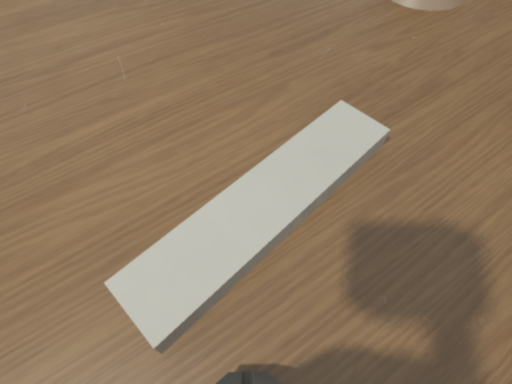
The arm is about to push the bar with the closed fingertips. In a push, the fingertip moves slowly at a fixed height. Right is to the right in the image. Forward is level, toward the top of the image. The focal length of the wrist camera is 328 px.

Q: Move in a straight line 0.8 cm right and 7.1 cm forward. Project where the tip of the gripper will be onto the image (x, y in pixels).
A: [267, 193]

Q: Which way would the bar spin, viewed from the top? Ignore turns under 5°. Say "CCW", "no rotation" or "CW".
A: CW

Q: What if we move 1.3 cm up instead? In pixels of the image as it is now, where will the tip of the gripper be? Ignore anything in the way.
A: [249, 374]
